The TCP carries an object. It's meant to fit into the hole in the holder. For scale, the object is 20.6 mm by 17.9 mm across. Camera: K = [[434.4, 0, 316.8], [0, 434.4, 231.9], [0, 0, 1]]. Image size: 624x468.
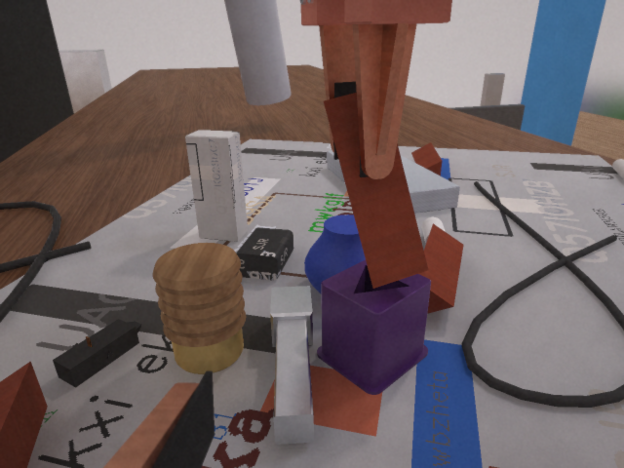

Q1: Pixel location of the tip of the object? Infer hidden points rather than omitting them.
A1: (395, 275)
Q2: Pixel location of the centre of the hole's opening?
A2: (376, 281)
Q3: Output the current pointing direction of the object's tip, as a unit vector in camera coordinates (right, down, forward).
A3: [0.27, 0.95, 0.15]
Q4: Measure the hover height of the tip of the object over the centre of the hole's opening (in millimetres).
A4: 5.9
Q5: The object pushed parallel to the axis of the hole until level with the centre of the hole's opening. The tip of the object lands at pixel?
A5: (394, 289)
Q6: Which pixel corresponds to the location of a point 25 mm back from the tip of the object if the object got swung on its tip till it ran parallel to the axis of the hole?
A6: (400, 210)
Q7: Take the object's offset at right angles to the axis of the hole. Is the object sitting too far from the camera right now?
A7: No
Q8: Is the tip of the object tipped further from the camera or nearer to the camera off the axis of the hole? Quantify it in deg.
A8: 13 deg nearer
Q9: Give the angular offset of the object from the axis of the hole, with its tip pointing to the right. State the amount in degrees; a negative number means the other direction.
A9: +18
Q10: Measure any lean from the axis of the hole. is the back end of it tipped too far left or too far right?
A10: left
